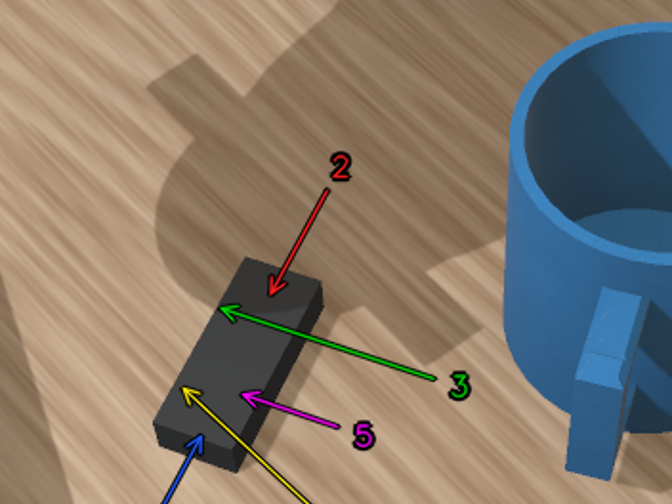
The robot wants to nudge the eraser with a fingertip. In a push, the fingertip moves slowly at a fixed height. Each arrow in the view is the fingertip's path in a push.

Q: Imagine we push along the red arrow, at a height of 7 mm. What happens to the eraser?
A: It slides along with almost no turn.
